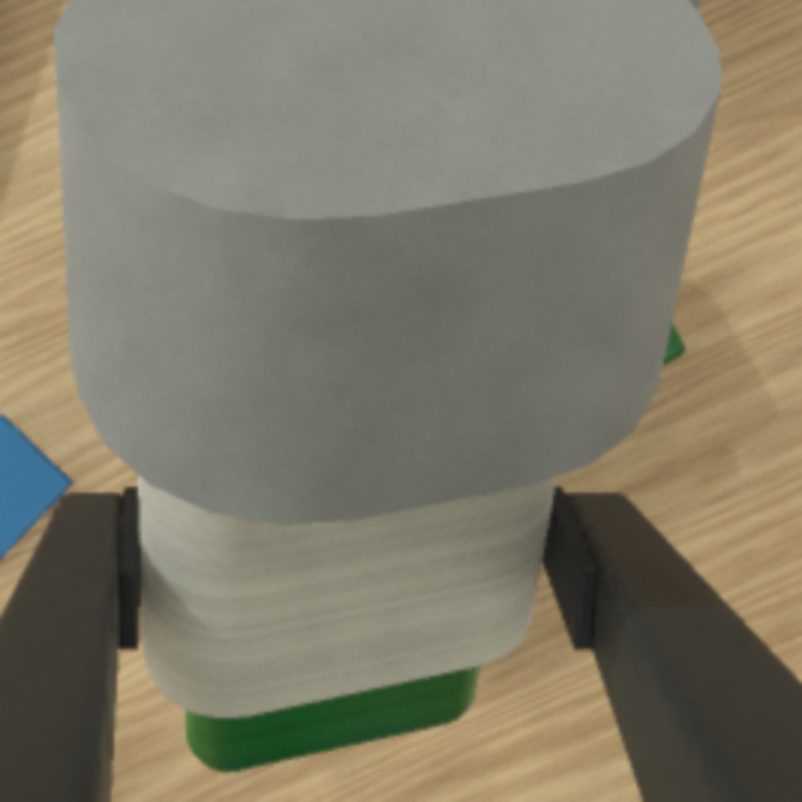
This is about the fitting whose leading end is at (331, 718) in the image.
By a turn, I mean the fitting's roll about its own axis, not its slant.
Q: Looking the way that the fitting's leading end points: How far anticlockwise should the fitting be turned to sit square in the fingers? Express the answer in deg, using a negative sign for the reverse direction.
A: -14

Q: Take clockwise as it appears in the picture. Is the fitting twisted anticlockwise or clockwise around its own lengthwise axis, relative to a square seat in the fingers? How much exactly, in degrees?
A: Anticlockwise, 14 degrees

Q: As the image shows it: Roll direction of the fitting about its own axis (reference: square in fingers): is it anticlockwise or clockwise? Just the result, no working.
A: Anticlockwise

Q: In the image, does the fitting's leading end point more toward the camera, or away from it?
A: Away

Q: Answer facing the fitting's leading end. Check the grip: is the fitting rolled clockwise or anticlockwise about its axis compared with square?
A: Clockwise
